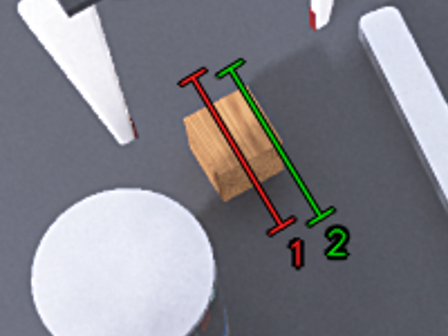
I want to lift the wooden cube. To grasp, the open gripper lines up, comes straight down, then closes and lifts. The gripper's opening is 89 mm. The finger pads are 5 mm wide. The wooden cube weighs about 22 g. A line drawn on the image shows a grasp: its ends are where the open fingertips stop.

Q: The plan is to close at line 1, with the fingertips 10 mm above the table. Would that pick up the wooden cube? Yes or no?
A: Yes
